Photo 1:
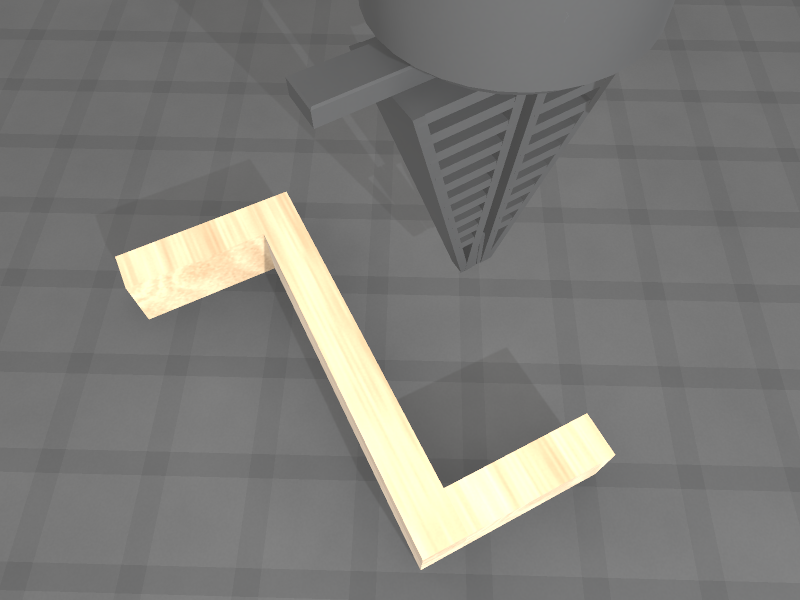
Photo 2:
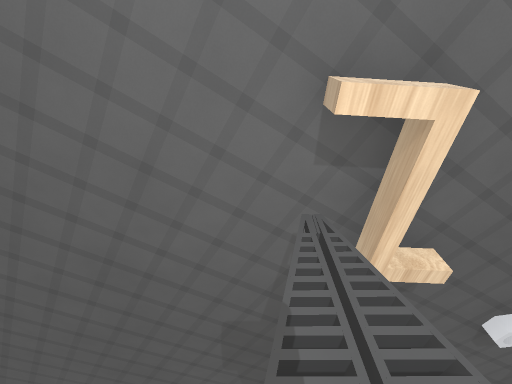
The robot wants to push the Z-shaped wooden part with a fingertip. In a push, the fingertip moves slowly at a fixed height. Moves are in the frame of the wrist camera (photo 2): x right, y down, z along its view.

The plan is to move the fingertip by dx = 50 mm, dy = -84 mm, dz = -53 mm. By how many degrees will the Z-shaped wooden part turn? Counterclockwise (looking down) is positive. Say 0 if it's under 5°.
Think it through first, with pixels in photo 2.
The push goes from (311, 217) to (451, 40).
In photo 2, it goes mostly up.
The center of mass is at (396, 198). Projected to the push's height, it's at (402, 205).
The push's line passes left of the center of mass.
Pushing up, left of the center of mass, turns it clockwise.
Answer: -14
